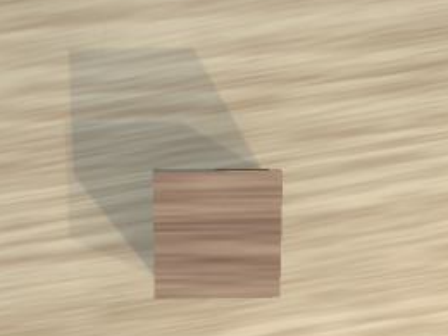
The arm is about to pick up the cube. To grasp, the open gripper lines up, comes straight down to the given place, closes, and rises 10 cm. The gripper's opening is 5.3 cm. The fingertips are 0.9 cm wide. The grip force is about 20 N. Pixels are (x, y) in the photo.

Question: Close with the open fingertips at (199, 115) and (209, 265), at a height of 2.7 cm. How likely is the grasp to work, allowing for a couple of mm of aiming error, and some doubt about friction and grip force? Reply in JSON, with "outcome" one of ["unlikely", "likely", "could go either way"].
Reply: {"outcome": "unlikely"}
